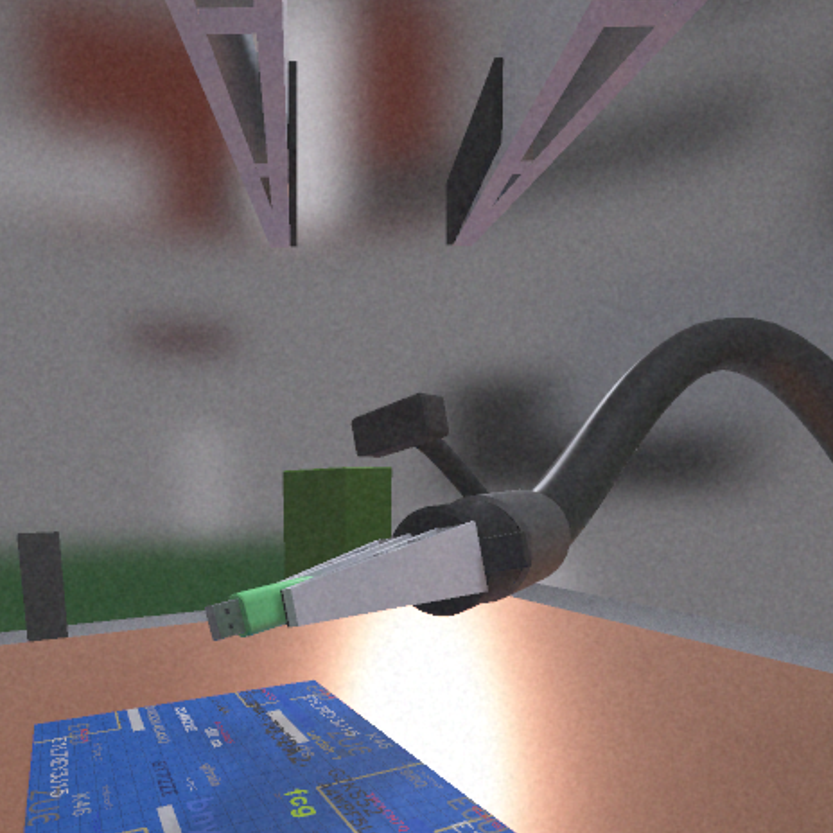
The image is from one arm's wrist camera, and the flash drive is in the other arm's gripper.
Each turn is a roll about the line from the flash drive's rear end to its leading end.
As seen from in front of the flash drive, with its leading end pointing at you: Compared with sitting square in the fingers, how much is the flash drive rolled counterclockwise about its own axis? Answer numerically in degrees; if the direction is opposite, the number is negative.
4
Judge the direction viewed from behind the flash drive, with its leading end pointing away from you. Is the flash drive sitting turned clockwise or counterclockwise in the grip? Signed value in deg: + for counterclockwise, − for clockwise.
-4
